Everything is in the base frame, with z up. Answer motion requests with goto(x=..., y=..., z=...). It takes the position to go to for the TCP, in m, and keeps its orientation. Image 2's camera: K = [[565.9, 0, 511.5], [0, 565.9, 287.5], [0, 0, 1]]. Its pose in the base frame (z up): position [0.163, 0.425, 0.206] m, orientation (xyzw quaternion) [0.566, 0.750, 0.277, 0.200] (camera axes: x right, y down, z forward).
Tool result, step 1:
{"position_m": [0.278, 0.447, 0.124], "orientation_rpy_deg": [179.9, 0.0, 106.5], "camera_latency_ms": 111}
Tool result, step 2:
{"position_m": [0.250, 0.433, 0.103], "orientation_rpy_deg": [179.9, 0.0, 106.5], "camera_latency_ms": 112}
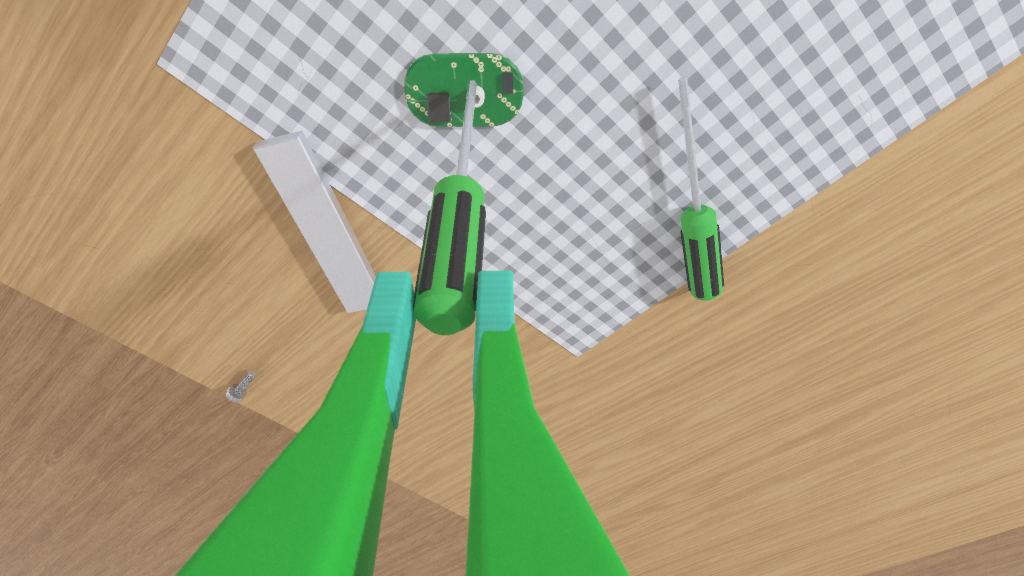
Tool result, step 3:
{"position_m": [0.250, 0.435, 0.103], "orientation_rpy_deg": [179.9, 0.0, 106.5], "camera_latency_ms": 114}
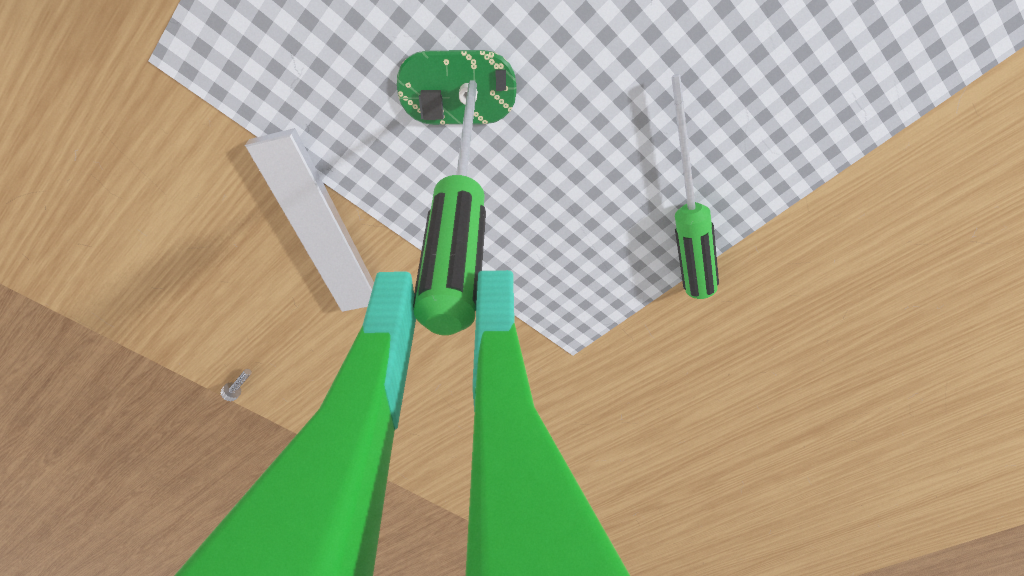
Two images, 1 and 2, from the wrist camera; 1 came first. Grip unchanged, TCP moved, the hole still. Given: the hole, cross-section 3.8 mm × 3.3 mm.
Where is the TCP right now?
[0.250, 0.435, 0.103]
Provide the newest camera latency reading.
114 ms
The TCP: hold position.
goto(x=0.250, y=0.435, z=0.103)
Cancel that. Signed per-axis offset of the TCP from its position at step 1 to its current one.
[-0.028, -0.012, -0.021]
